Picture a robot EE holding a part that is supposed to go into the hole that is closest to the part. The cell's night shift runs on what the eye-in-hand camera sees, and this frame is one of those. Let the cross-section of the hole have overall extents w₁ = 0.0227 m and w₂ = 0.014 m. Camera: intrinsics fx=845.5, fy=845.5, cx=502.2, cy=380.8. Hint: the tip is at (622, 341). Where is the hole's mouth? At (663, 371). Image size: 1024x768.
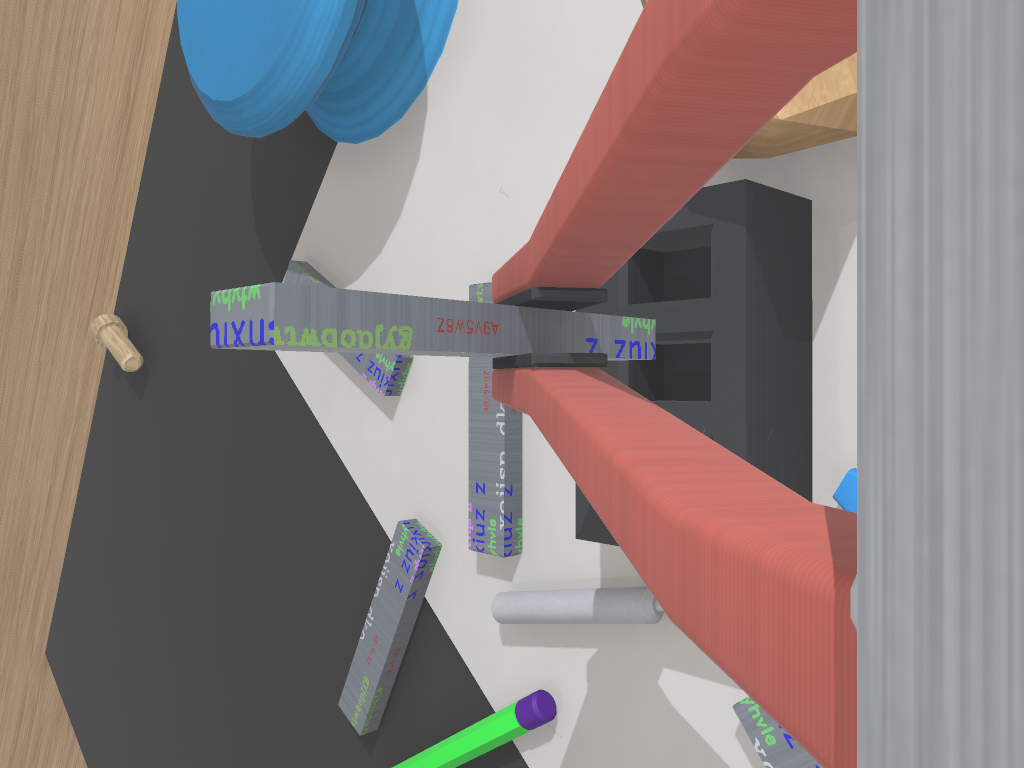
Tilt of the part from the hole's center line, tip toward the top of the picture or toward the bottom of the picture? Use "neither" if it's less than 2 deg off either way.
neither
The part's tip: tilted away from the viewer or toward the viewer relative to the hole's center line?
away
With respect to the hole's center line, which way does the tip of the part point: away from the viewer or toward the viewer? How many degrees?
away, 2 deg
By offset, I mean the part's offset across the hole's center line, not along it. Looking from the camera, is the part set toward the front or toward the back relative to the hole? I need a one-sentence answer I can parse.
It is set toward the front.
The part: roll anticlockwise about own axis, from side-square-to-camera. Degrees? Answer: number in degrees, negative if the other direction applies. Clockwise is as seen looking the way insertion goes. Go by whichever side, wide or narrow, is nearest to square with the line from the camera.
5
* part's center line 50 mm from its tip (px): (440, 329)
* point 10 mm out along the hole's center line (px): (636, 370)
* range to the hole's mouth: 19.6 cm
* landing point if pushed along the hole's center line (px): (680, 344)
